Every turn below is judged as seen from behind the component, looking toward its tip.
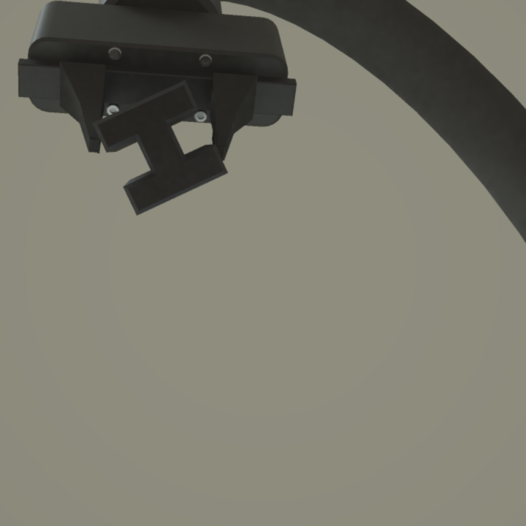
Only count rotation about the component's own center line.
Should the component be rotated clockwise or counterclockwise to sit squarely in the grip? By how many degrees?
counterclockwise, 28 deg
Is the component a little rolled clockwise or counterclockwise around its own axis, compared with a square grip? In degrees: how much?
clockwise, 28 deg
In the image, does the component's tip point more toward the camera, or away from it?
toward
